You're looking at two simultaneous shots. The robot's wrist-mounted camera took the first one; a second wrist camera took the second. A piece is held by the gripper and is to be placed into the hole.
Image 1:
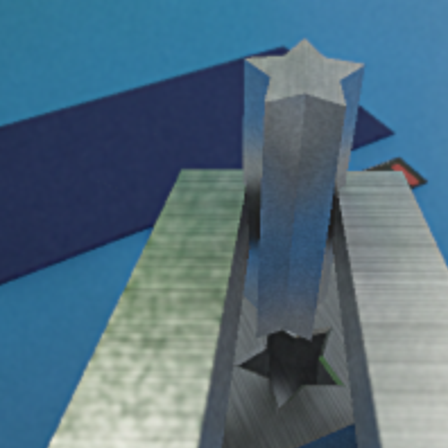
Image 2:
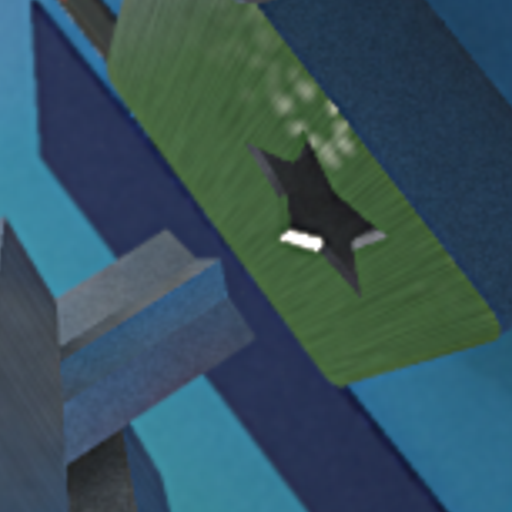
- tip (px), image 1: [284, 307]
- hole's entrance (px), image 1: [290, 358]
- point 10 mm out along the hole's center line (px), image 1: [291, 333]
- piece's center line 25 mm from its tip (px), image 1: [290, 234]
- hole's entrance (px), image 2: [312, 209]
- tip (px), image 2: [206, 291]
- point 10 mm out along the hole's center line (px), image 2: [254, 248]
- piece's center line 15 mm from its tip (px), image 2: [117, 349]
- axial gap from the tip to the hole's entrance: 19 mm
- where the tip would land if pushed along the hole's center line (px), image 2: [313, 219]
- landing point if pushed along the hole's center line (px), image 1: [283, 355]

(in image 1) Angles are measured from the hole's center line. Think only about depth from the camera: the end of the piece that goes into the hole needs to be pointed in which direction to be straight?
Toward the camera

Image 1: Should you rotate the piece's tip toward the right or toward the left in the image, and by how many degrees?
Toward the right, 3°

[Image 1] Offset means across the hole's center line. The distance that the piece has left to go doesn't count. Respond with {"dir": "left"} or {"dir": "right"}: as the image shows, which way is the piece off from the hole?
{"dir": "left"}

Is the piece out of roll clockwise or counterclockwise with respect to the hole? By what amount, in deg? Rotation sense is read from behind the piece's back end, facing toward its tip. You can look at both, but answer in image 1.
25° clockwise

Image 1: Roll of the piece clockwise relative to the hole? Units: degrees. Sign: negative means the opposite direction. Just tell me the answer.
25

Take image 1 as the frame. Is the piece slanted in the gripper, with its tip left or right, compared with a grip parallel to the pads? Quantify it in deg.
3° left
